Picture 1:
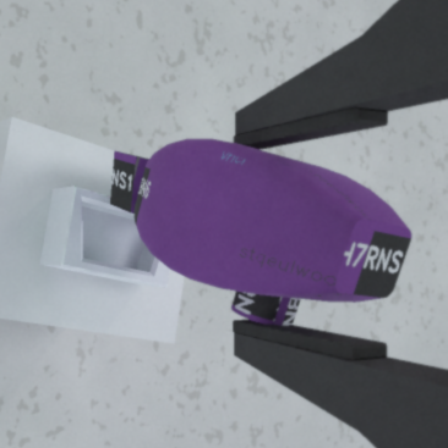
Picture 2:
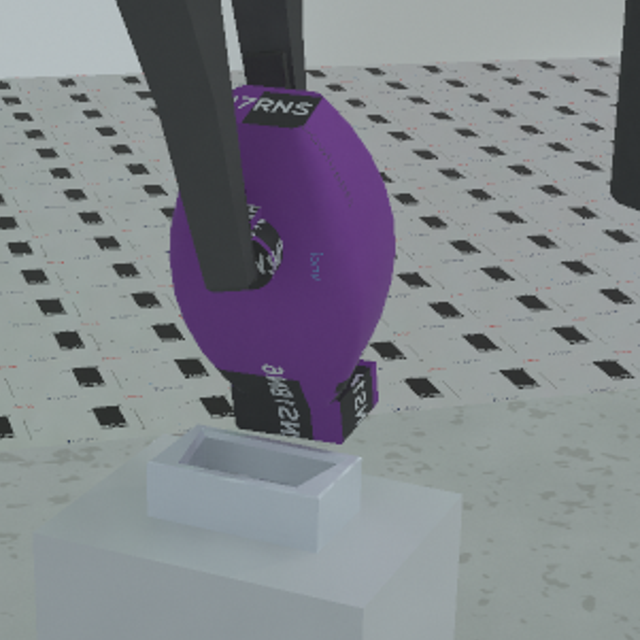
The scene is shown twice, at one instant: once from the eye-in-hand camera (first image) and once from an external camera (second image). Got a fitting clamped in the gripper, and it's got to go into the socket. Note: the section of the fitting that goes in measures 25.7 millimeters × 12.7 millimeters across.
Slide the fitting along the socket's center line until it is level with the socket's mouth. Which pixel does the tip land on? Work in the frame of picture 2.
[300, 432]
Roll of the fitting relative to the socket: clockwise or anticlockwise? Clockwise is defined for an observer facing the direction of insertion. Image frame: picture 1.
Anticlockwise
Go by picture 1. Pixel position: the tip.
[148, 184]
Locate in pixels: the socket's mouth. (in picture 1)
[123, 239]
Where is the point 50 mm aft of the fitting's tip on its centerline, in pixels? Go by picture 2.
[276, 177]
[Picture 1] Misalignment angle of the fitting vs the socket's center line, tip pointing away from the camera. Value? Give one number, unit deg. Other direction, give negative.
4
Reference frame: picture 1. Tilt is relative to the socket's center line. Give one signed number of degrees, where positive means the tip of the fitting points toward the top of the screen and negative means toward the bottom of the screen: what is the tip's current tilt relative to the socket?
15
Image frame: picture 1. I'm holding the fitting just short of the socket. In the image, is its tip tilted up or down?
Up
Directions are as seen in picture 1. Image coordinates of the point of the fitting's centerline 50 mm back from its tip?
[309, 238]
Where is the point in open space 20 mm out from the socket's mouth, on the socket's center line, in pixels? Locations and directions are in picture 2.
[256, 352]
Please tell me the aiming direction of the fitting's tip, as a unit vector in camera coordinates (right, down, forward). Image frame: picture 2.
[0.06, 0.77, 0.63]
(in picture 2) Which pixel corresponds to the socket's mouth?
[255, 458]
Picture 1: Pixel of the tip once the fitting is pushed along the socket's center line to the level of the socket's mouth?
[140, 185]
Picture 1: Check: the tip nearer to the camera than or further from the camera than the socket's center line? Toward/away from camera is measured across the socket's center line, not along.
Further
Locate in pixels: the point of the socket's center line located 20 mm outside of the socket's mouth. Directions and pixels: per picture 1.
[178, 239]
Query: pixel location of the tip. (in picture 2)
[301, 416]
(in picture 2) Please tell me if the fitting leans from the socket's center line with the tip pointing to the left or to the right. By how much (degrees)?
Right, 6 degrees
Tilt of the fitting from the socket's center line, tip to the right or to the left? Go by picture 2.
Right
